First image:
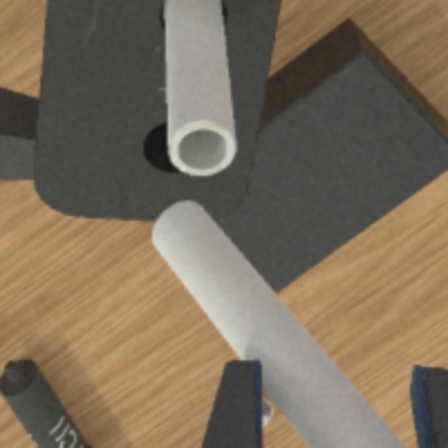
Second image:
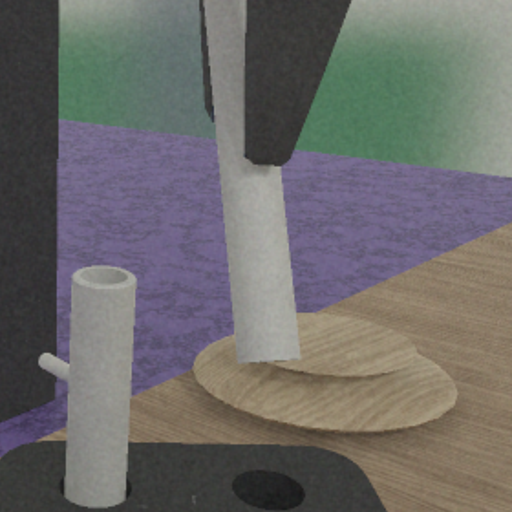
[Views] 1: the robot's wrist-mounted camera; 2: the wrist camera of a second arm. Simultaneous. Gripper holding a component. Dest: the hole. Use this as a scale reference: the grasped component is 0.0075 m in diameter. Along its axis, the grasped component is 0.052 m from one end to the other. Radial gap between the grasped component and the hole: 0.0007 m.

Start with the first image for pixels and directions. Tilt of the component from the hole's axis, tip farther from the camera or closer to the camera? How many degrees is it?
Farther, 1°
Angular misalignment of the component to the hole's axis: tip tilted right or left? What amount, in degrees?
Left, 27°
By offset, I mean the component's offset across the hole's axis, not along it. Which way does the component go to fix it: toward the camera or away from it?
Away from the camera, 1 mm.
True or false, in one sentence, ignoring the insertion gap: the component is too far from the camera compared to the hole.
False, it is not too far from the camera.
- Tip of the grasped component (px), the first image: (178, 226)
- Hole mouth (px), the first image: (175, 147)
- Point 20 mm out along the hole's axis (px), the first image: (178, 250)
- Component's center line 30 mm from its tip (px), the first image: (313, 393)
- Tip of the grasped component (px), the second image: (269, 361)
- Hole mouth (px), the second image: (268, 489)
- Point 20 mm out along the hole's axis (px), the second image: (281, 339)
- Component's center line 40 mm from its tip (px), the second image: (237, 45)
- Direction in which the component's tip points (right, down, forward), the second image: [0.06, 0.97, -0.22]
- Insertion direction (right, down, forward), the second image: [-0.04, 0.97, 0.23]
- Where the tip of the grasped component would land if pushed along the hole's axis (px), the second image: (258, 489)
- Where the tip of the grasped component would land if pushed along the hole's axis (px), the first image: (175, 140)
